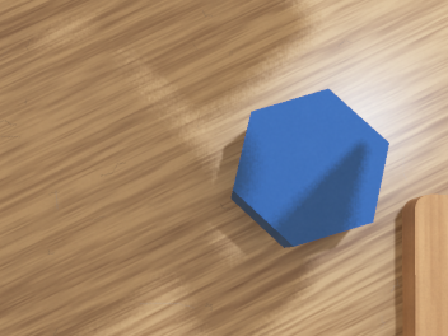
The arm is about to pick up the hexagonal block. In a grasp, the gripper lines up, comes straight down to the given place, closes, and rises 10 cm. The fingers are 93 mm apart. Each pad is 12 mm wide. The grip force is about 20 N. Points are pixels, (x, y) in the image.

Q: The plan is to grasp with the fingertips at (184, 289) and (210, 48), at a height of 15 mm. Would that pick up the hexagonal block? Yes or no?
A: No
